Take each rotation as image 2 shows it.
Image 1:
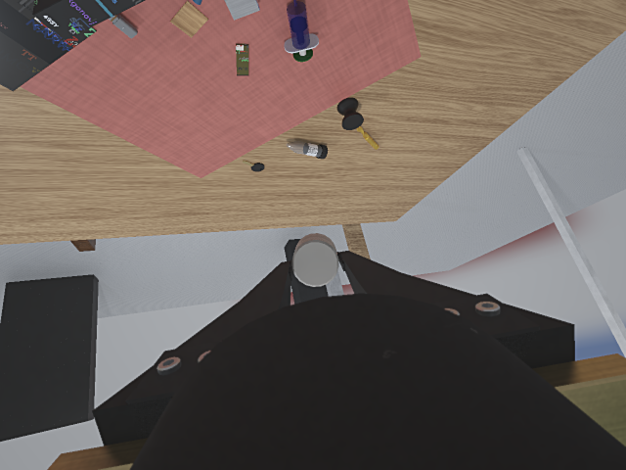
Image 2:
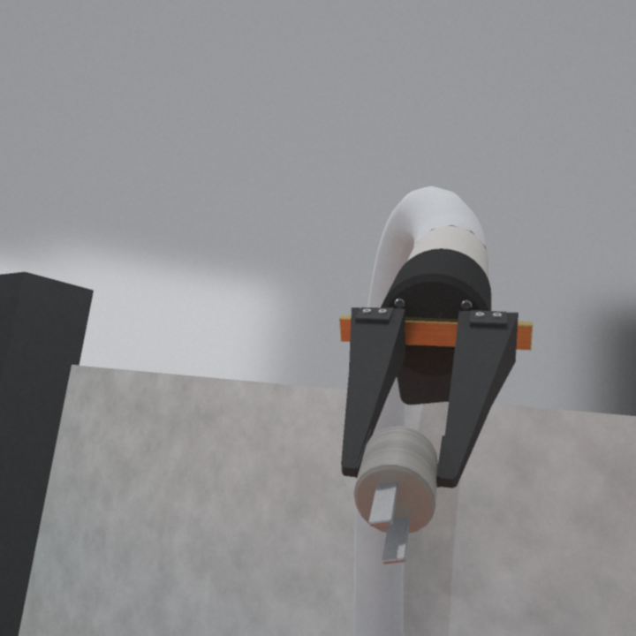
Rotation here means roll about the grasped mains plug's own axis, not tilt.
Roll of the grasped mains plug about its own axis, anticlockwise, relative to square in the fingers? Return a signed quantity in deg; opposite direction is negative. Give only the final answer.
15
